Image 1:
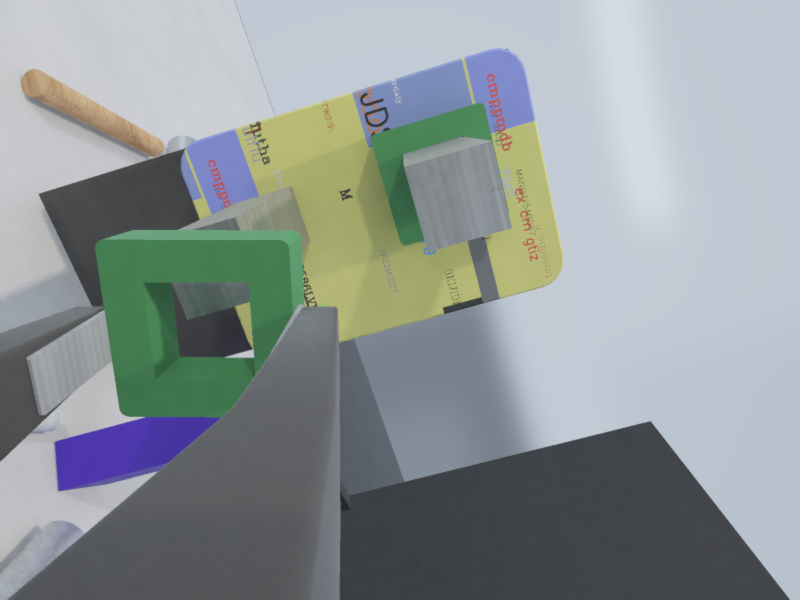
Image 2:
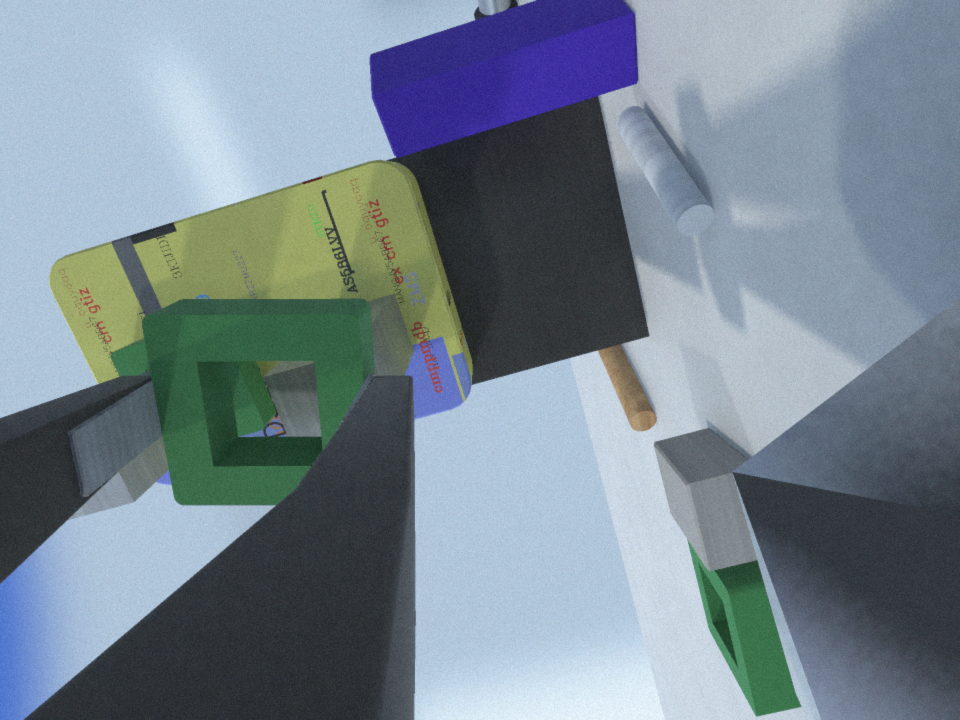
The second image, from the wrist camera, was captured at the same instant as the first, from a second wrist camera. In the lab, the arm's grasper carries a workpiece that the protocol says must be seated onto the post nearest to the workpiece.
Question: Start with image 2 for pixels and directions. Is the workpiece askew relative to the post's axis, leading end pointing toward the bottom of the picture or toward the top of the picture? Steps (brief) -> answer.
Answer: Leading end at (283, 389)
10 mm back along its center line: (265, 411)
If it were straight, that would be at (264, 409)
The difference has a component of 1.6 px toward the bottom of the picture
At about 5.54 px/mm, that's 1.6 / 5.54 = 0.3 mm
Its back end leans asin(0.3 / 10) = 2° that way, so its leading end points toward the top of the picture
Answer: up
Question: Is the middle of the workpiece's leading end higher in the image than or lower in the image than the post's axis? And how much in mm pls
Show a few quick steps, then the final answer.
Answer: Leading end at (283, 389), post at (322, 406)
Gap along the axis ≈ 9.3 mm
Pushed straight on, it lands at (297, 374)
Its miss has a component of 32.5 px toward the top of the picture
Scale that way ≈ 4.7 px/mm
Offset = 32.5 / 4.7 = 6.9 mm
Answer: 6.9 mm higher
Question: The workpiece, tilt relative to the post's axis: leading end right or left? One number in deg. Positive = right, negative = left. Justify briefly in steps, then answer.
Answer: Leading end at (283, 389)
10 mm back along its center line: (265, 411)
If it were straight, that would be at (264, 409)
The difference has a component of 0.6 px right
At about 5.89 px/mm, that's 0.6 / 5.89 = 0.1 mm
Its back end leans asin(0.1 / 10) = 1° that way, so its leading end points left
Answer: -1
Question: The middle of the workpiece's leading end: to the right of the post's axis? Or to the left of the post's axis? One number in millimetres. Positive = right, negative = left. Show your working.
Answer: Leading end at (283, 389), post at (322, 406)
Gap along the axis ≈ 9.3 mm
Pushed straight on, it lands at (297, 374)
Its miss has a component of 22.4 px left
Scale that way ≈ 4.97 px/mm
Offset = 22.4 / 4.97 = 4.5 mm
Answer: -4.5
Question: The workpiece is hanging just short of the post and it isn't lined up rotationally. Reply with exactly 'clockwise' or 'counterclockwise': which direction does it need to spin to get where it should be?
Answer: counterclockwise
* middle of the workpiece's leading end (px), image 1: (221, 313)
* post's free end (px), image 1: (210, 269)
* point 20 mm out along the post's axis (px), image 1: (174, 296)
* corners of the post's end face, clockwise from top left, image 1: (153, 241), (235, 217), (265, 297), (187, 319)
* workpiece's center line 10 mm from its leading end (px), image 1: (204, 329)
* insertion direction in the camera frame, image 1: [0.00, -0.30, 0.95]
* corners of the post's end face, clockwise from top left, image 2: (263, 377), (350, 352), (381, 435), (296, 458)
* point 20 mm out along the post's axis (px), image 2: (294, 448)
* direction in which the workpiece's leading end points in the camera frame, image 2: [-0.01, -0.33, 0.95]
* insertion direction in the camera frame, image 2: [0.00, -0.30, 0.95]
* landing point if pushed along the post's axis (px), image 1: (234, 300)
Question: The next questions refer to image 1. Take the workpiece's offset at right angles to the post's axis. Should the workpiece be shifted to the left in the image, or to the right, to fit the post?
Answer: It should be shifted to the left.
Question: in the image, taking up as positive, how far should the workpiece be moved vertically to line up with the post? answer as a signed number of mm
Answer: +6.9 mm
